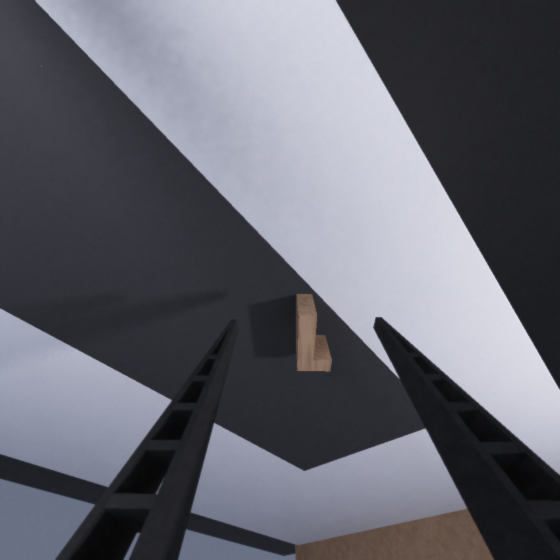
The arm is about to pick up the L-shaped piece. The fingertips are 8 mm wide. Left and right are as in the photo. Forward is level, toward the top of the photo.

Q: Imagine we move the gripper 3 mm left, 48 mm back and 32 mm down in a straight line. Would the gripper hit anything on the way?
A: No
